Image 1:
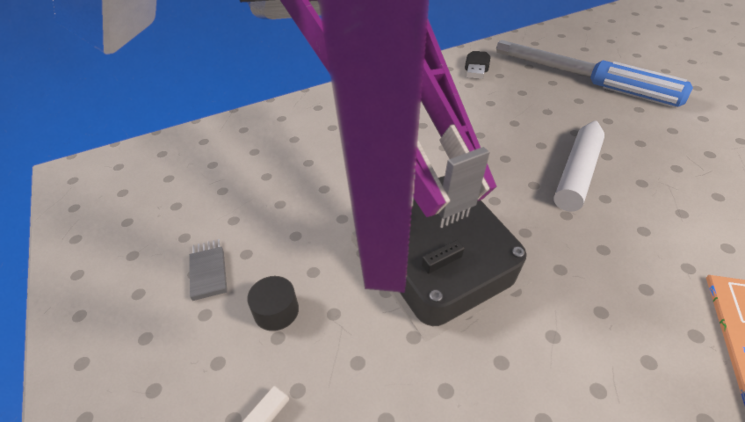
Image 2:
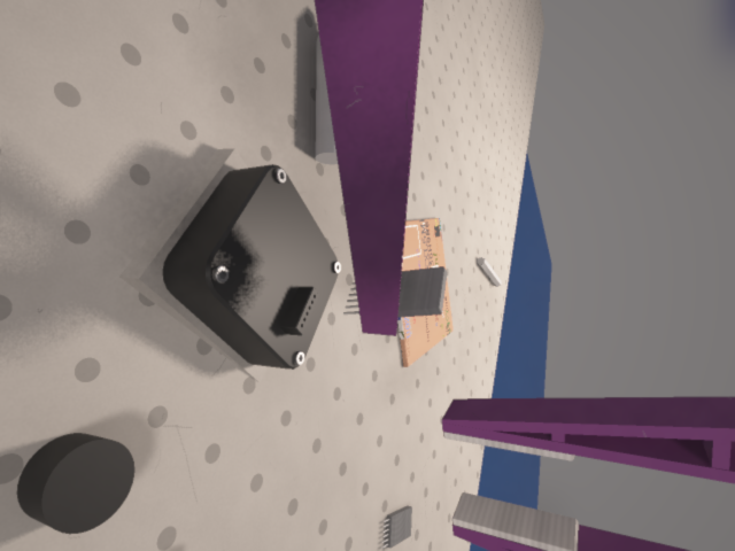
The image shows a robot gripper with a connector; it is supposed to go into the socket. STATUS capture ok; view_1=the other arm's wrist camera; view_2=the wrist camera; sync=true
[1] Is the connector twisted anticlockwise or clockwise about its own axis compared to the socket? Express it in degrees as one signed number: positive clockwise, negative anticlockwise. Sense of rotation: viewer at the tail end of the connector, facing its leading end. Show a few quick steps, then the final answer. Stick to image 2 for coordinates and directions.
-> Across its leading end, its midline runs from (343, 314) to (353, 283)
Matched to the socket, that would run from (343, 314) to (353, 283)
So it's rolled about 0°
Final answer: 0
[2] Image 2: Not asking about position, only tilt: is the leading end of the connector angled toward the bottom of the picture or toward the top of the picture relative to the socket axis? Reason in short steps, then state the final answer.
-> Leading end at (348, 298)
30 mm back along its center line: (431, 290)
If it were straight, that would be at (432, 300)
The difference has a component of 9.9 px toward the top of the picture
At about 3.19 px/mm, that's 9.9 / 3.19 = 3.1 mm
Its tail end leans asin(3.1 / 30) = 6° that way, so its leading end points toward the bottom of the picture
Final answer: Down
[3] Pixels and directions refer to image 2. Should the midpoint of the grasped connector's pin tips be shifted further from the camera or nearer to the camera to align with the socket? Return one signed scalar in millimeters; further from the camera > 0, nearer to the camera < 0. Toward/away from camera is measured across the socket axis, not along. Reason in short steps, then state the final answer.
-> Image 2: leading end at (348, 298), socket at (308, 310)
Image 1: leading end at (454, 221), socket at (443, 252)
Let g be the gap along the axis, d the offset away from image 2's camera, and s the offset downward in image 2
s ≈ -4.9 mm
In image 2 it looks 13.4 mm out along the axis: 0.83 g + 0.56 d + 0.01 s = 13.4
In image 1 it looks 1.4 mm across the axis (right is positive): 0.98 d - 0.18 s = 1.4
Solving: g = 15.8 mm, d = 0.5 mm
Final answer: -0.5
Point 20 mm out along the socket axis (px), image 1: (450, 223)
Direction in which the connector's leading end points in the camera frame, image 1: [-0.03, 0.70, 0.71]
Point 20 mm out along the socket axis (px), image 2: (357, 313)
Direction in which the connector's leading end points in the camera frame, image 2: [-0.89, 0.10, 0.45]
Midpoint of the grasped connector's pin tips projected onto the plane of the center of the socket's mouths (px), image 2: (309, 297)
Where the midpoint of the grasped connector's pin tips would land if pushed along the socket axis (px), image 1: (449, 243)
